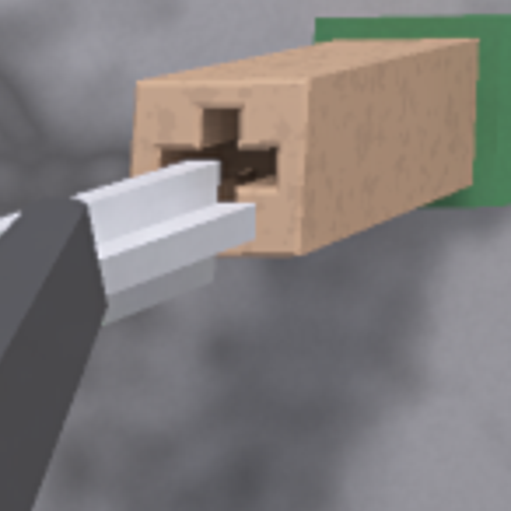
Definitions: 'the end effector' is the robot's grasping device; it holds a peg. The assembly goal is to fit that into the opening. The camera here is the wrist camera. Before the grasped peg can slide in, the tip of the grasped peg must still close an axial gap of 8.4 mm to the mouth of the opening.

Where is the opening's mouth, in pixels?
(215, 168)

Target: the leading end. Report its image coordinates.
(199, 221)

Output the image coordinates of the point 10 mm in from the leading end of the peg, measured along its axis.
(125, 247)

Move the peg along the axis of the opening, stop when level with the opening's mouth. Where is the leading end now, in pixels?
(244, 205)

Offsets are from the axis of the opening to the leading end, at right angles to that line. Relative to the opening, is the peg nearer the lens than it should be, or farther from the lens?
Nearer

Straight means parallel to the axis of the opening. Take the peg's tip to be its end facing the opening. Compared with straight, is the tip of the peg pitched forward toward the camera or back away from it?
The tip is pitched forward toward the camera.

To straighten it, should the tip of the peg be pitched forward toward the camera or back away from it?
The tip should be pitched back away from the camera.

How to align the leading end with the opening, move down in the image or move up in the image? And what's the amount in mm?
up, 3.6 mm

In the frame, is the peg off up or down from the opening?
down

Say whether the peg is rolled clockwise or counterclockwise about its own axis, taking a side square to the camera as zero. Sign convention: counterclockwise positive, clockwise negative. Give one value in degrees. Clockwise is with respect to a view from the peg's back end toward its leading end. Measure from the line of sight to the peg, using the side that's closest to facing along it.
-19

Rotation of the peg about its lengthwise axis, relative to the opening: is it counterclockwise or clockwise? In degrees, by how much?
0 degrees

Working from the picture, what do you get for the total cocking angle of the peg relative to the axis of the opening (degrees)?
7 degrees
